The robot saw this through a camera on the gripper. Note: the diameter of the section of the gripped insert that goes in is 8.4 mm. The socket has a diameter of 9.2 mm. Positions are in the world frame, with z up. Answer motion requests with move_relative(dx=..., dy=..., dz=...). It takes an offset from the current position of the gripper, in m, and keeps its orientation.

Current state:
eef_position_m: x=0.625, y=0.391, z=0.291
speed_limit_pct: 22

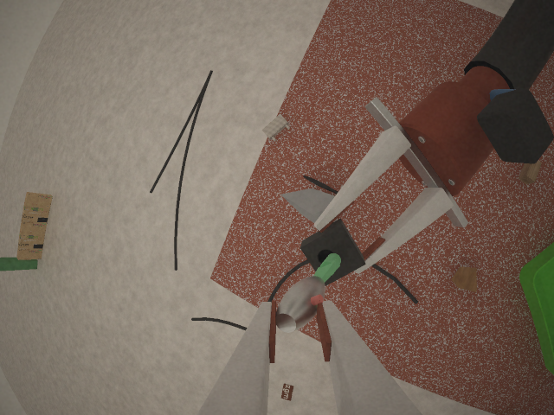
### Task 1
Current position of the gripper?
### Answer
x=0.625, y=0.391, z=0.291
